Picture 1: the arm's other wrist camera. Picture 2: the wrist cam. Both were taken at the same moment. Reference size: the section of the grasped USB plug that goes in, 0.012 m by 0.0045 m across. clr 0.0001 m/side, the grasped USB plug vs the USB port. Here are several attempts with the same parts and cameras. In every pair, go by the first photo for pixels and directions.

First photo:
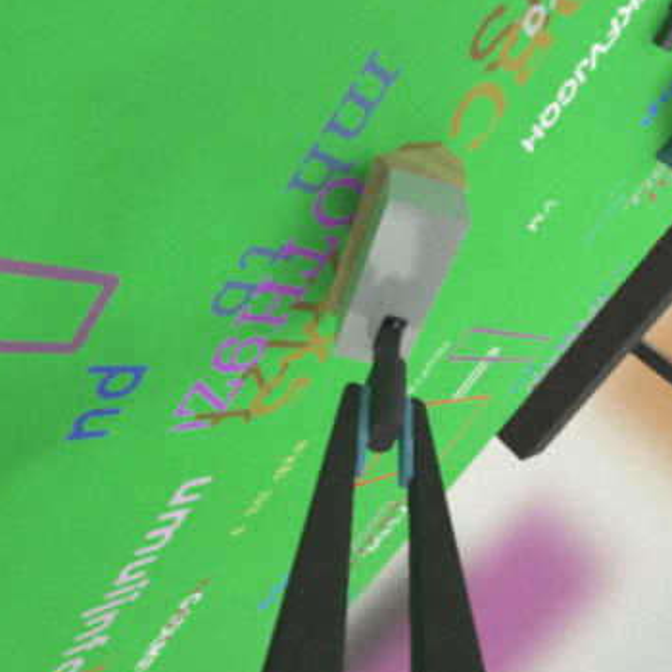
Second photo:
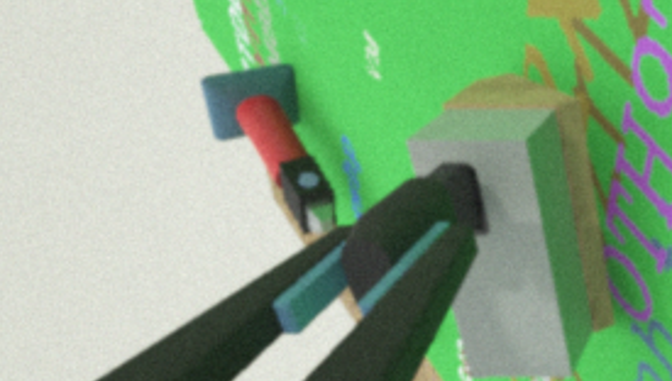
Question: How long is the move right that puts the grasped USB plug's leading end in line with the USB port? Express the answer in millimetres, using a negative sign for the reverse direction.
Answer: 0.7

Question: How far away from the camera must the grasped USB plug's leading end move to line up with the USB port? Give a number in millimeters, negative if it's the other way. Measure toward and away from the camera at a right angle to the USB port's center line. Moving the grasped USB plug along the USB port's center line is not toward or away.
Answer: -1.7

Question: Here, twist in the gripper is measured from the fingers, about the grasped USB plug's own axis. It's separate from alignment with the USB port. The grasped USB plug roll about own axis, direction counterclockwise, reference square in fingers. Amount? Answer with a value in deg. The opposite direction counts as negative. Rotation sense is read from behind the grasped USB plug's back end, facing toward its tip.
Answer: 0

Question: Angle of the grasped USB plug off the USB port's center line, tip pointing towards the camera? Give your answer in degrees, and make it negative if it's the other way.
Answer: 2
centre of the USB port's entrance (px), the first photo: [389, 335]
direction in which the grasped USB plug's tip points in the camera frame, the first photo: [0.06, -0.60, 0.80]

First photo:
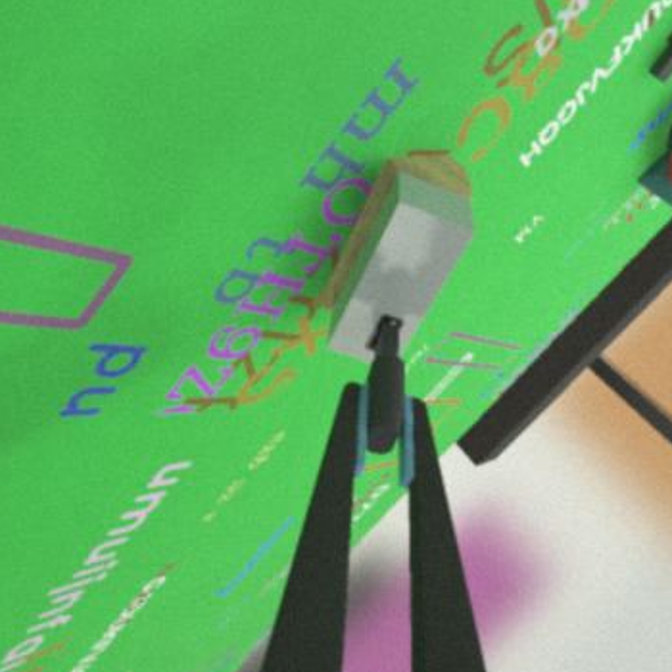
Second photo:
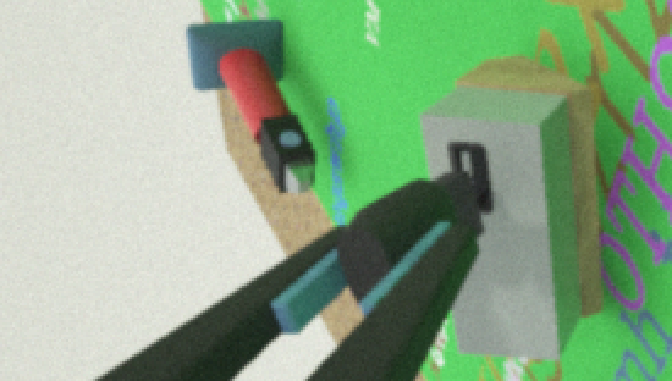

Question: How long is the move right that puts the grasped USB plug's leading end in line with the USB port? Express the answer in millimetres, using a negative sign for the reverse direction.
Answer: -0.8

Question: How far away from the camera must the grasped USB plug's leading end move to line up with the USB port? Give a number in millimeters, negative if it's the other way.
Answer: 2.8

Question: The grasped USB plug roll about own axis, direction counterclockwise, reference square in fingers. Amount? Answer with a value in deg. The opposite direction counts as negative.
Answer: 6

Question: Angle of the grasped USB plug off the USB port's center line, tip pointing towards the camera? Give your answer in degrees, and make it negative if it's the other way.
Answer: 7
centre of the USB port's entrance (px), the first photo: [384, 334]
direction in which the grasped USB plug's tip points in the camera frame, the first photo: [0.07, -0.67, 0.74]

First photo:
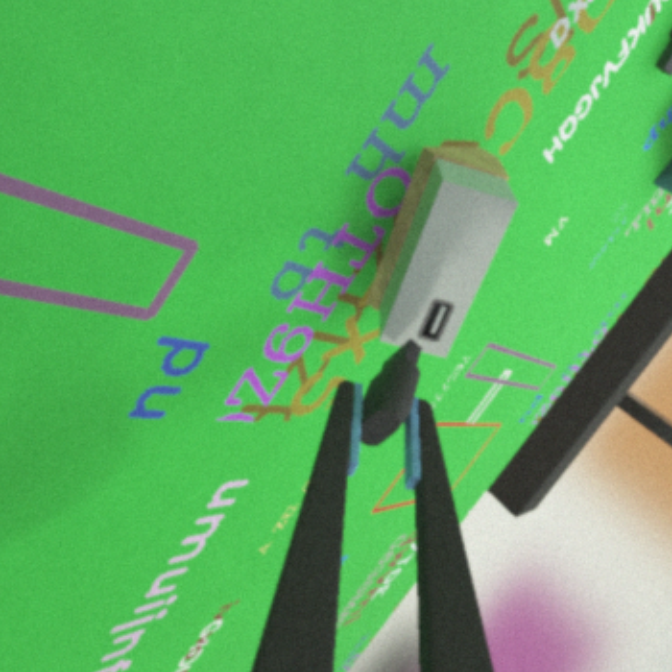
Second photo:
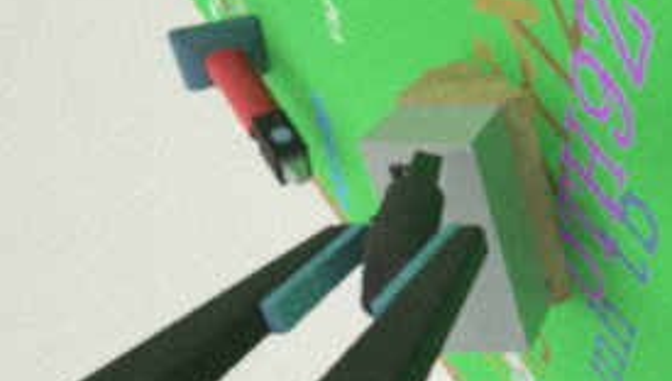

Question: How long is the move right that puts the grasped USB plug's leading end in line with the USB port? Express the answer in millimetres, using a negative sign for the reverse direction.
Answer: 10.5

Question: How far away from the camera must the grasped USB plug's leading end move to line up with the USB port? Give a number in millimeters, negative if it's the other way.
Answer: -4.4

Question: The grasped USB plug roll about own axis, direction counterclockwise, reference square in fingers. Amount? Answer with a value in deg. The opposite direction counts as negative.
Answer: -22

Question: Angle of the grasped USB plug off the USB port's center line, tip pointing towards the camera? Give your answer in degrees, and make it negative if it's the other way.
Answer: -6
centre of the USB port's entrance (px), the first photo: [435, 320]
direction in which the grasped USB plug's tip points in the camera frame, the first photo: [0.23, -0.41, 0.88]
